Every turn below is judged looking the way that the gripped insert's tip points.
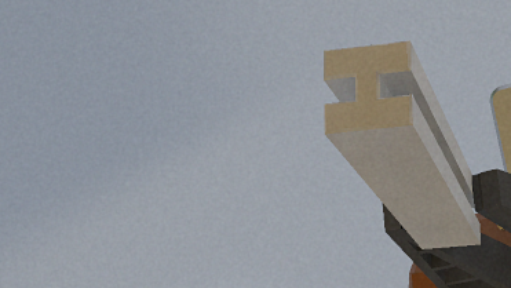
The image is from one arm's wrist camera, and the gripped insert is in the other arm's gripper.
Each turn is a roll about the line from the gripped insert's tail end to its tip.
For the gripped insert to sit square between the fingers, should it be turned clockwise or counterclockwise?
clockwise
